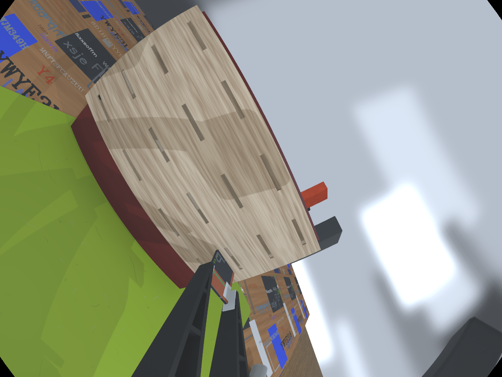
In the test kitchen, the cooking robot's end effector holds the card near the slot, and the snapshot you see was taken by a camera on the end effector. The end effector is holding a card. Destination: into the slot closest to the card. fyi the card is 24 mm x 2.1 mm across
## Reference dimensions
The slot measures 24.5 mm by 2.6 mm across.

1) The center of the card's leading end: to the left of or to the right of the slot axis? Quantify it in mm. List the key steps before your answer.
Leading end at [225, 262], slot at [233, 259]
Gap along the axis ≈ 4.5 mm
Pushed straight in, it lands at [226, 258]
Its miss has a component of 7.6 px to the left
Scale that way ≈ 1.32 px/mm
Offset = 7.6 / 1.32 = 5.8 mm
Answer: 5.8 mm left
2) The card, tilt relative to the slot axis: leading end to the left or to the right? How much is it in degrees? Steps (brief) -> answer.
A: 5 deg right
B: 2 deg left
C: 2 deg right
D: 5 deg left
Leading end at [225, 262]
30 mm back along its center line: [216, 290]
If it were straight, that would be at [220, 293]
The difference has a component of 3.9 px to the left
At about 1.63 px/mm, that's 3.9 / 1.63 = 2.4 mm
Its back end leans asin(2.4 / 30) = 5° that way, so its leading end points to the right
Answer: A
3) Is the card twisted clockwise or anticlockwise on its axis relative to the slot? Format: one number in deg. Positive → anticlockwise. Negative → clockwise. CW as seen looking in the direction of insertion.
0
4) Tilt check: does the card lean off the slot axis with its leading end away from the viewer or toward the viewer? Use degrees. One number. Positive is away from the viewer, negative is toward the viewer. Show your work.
Leading end at [225, 262]
30 mm back along its center line: [216, 290]
If it were straight, that would be at [220, 293]
The difference has a component of 2.7 px toward the viewer
At about 0.93 px/mm, that's 2.7 / 0.93 = 2.9 mm
Its back end leans asin(2.9 / 30) = 6° that way, so its leading end points away from the viewer
Answer: 6
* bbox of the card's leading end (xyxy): [215, 249, 234, 273]
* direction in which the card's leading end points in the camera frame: [0.06, -0.25, 0.97]
